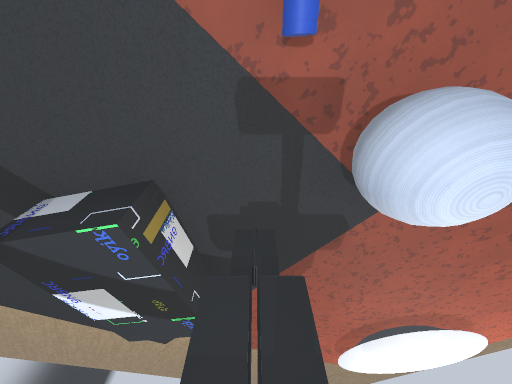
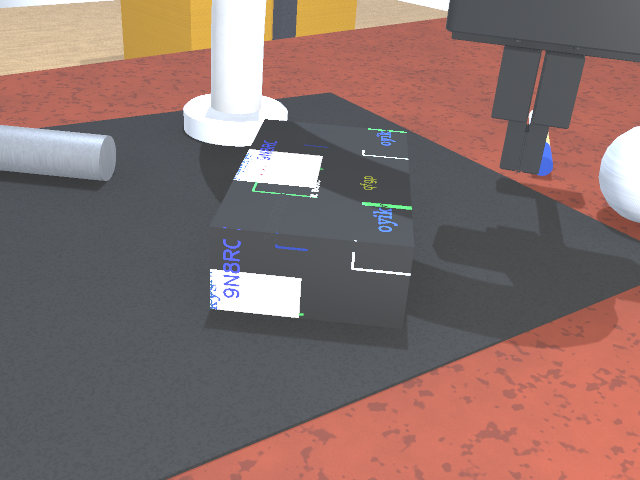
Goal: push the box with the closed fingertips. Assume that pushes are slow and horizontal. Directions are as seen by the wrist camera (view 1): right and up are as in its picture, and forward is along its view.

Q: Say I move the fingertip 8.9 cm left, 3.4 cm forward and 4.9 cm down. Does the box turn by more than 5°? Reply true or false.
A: false

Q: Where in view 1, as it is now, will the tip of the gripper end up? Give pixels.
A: (149, 286)

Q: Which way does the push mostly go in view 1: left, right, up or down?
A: left

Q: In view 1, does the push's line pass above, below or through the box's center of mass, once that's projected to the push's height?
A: Through it

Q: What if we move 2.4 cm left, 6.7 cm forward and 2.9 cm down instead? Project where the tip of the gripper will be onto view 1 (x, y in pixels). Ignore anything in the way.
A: (231, 250)

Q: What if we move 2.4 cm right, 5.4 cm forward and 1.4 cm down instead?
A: (280, 238)

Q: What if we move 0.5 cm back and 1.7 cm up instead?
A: (254, 212)

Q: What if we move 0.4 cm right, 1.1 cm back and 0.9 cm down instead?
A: (261, 257)
